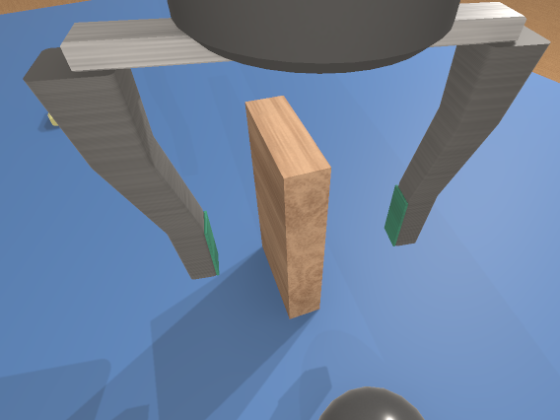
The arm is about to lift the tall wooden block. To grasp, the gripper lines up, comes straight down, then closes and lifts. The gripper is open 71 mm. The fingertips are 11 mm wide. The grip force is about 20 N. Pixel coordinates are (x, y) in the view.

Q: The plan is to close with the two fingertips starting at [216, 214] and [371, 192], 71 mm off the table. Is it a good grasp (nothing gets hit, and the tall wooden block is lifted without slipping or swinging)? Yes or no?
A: Yes
